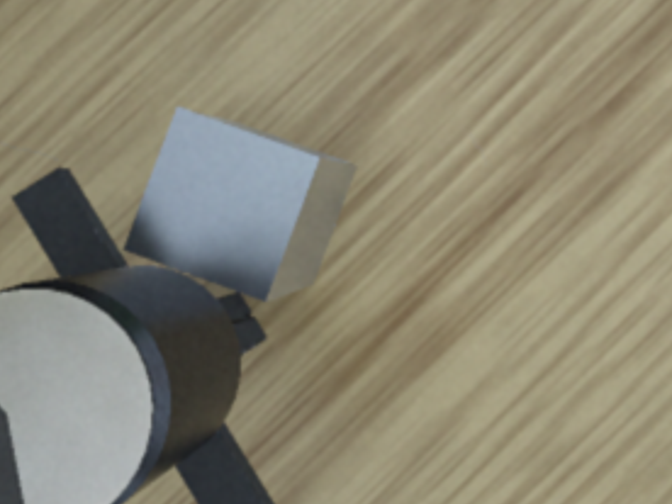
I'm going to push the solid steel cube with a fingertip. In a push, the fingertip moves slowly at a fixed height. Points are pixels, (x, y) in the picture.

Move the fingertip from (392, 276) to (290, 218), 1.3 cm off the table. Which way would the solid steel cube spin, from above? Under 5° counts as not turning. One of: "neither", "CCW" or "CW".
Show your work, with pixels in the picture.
In the picture, it goes mostly left.
The center of mass is at (251, 203). Projected to the push's height, it's at (264, 203).
The push's line passes through the center of mass.
Pushing left, through the center of mass, slides it with almost no turn.
Answer: neither
